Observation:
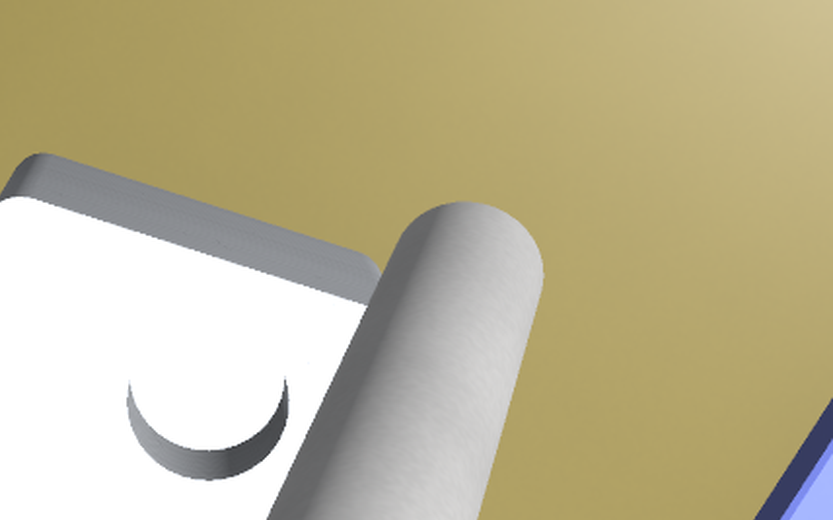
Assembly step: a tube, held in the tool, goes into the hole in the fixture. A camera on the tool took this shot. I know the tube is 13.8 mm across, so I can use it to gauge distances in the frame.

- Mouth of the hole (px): (207, 402)
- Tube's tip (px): (466, 272)
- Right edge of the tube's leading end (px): (543, 279)
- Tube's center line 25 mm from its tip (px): (428, 373)
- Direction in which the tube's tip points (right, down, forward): [0.35, -0.34, 0.87]
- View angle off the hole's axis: 14°
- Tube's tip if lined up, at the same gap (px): (207, 407)
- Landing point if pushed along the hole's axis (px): (463, 268)

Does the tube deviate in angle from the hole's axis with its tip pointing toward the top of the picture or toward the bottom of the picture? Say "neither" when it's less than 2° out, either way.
Up

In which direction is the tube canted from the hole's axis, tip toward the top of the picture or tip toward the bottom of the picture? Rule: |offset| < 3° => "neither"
Up

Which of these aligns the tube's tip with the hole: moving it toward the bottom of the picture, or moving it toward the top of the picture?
Down

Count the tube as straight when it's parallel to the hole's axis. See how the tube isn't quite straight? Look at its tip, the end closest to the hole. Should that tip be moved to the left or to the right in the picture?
Left

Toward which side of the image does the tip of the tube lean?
Right
